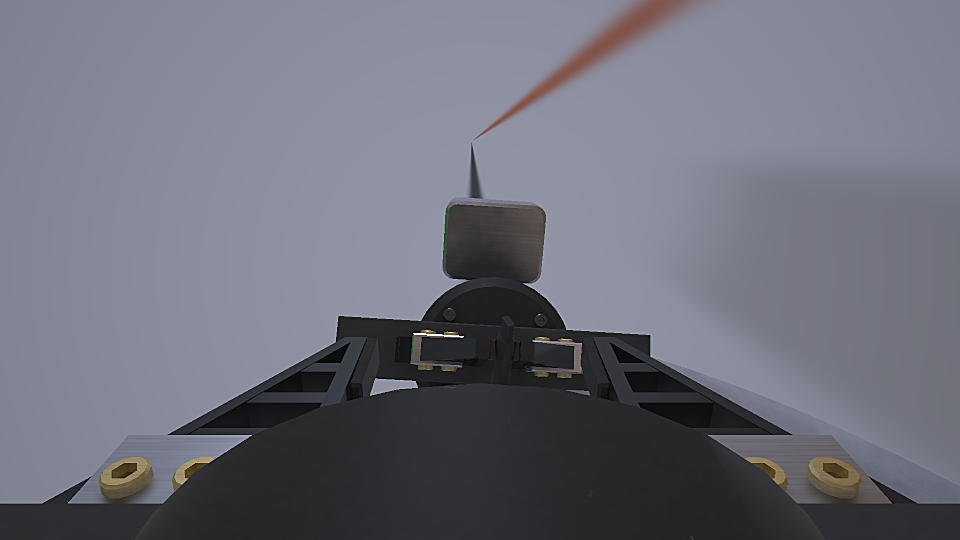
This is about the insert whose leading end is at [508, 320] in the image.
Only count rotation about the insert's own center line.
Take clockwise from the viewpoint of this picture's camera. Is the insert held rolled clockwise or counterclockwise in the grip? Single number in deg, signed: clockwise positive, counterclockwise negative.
-27
